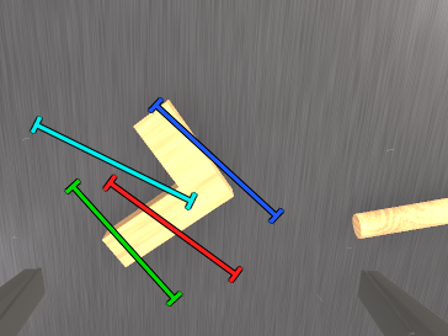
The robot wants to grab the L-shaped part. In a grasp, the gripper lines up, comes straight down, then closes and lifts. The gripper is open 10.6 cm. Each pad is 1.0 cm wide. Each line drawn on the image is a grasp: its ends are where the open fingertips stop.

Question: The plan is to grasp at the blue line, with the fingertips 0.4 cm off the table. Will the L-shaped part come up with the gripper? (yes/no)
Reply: no
